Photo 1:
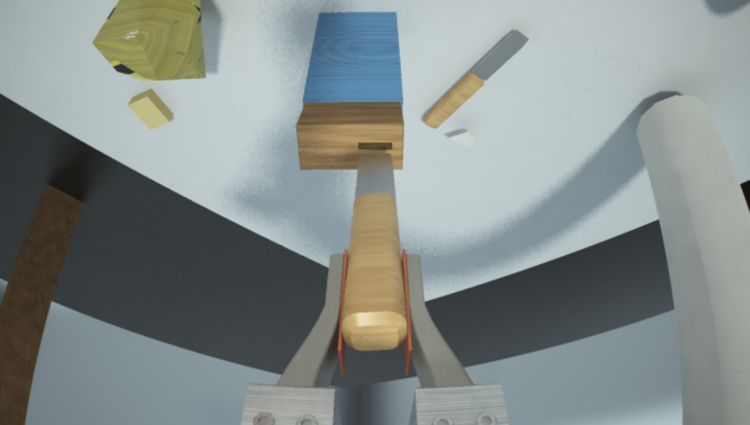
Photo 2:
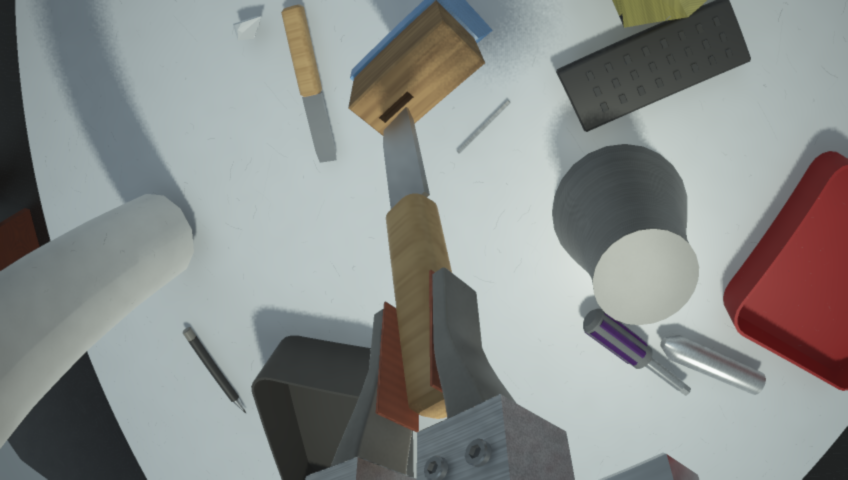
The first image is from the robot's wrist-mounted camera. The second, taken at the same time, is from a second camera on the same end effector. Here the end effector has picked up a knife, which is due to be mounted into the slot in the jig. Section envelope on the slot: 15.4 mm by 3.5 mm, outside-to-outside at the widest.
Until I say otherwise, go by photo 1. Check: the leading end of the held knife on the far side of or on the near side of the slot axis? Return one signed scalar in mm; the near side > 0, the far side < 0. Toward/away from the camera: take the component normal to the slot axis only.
0.1
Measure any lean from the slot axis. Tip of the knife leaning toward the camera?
No
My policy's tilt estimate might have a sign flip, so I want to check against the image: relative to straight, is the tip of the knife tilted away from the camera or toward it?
The tip is tilted away from the camera.
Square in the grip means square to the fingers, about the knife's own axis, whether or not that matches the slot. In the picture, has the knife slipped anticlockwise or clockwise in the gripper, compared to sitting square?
anticlockwise
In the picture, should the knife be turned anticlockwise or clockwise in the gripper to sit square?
clockwise
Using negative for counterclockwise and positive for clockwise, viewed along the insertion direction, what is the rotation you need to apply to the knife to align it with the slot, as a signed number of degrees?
+5°
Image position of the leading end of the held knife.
(375, 155)
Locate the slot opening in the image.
(375, 146)
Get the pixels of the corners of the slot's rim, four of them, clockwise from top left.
(358, 142), (392, 142), (392, 149), (358, 149)
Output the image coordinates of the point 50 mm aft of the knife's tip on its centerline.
(375, 211)
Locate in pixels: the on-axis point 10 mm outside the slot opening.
(375, 156)
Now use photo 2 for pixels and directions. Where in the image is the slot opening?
(396, 107)
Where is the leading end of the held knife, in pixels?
(395, 119)
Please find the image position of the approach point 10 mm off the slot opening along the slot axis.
(396, 120)
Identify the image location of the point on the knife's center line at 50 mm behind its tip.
(412, 217)
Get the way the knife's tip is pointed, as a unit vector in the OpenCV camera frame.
[-0.13, -0.73, 0.67]
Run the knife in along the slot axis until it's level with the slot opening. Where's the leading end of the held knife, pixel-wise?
(395, 107)
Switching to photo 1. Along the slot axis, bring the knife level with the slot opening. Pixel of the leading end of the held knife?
(375, 146)
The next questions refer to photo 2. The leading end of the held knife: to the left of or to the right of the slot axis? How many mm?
left, 0.1 mm
